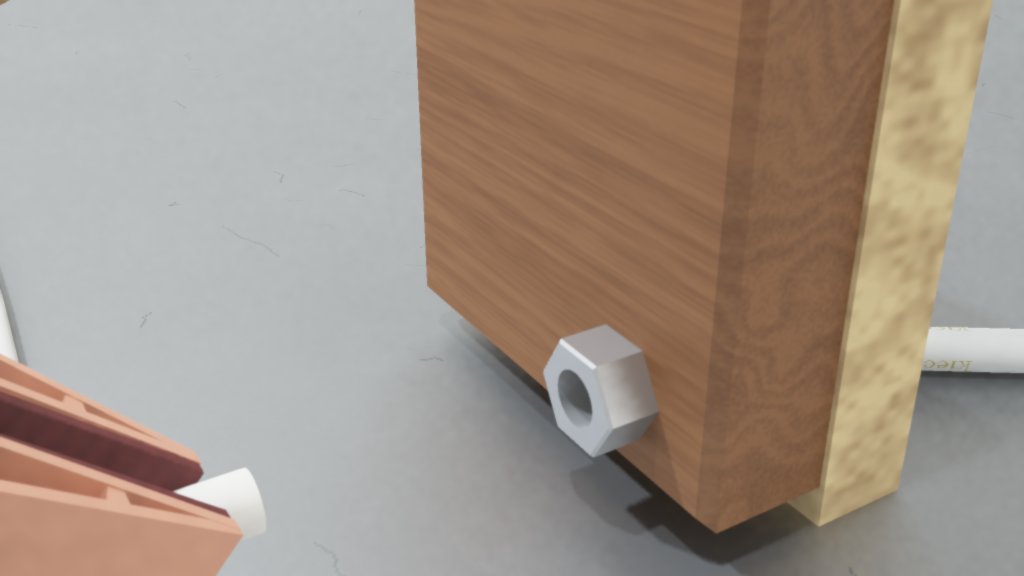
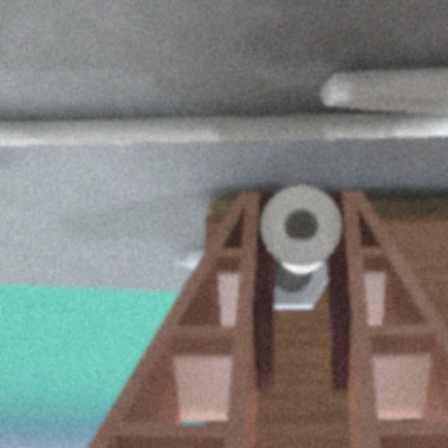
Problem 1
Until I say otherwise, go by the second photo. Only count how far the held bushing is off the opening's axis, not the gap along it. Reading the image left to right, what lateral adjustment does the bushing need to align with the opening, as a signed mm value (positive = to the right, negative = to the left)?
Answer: -2 mm

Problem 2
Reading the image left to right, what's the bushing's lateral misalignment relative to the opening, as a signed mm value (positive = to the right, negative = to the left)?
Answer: +2 mm

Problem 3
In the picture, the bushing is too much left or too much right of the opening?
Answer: Too much right
